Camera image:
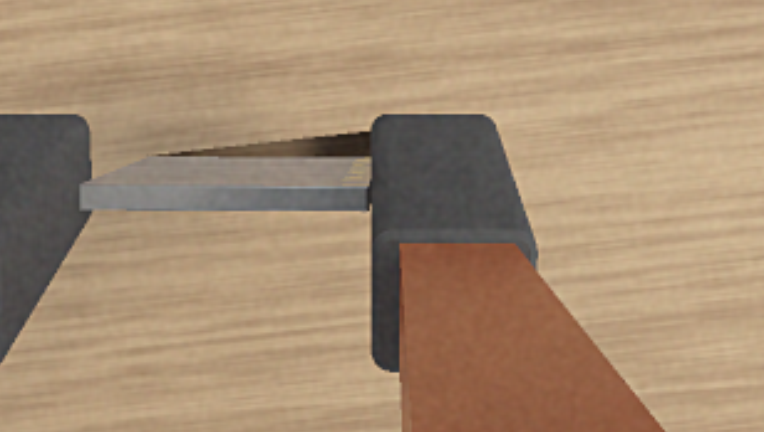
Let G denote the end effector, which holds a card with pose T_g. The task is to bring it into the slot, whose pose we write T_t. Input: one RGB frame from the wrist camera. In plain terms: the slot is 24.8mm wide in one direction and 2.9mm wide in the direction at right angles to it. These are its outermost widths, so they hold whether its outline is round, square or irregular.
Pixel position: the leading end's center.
[262, 167]
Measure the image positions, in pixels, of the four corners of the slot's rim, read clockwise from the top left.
[150, 155], [370, 131], [372, 156], [152, 181]
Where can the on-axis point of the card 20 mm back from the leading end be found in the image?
[240, 184]
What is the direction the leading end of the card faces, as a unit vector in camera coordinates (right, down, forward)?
[0.02, 0.03, 1.00]
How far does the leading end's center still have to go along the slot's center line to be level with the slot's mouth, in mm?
Unclear when looking along the axis: about 5 to 22 mm. A side view would help.
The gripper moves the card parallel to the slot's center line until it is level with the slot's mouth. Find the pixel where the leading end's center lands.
[270, 160]
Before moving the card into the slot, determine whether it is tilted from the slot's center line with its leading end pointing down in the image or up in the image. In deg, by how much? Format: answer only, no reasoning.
0°
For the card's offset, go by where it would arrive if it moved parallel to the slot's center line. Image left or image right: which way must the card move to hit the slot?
Image left
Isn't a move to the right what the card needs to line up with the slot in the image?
No
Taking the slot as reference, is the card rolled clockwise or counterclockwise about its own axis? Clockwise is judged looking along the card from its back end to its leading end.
clockwise
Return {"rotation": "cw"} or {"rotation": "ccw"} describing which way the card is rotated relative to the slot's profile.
{"rotation": "cw"}
